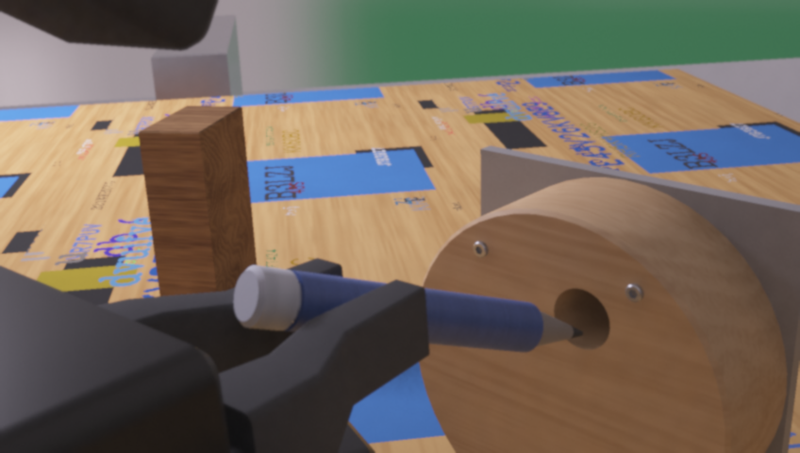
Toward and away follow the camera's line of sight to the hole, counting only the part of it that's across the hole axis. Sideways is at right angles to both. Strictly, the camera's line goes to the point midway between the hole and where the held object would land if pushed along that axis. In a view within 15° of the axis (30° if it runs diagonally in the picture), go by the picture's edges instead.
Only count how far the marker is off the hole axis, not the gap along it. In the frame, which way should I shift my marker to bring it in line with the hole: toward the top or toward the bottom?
top

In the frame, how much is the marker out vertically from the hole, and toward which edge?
3 mm, toward the bottom edge

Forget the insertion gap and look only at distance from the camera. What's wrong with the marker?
Too close to the camera.

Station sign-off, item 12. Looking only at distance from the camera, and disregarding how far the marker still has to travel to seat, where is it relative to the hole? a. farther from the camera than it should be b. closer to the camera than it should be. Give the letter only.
b

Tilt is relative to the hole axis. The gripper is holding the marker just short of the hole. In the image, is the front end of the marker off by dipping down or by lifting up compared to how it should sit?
down

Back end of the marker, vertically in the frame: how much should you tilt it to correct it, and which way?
25.5°, down

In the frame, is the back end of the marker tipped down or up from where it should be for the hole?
up
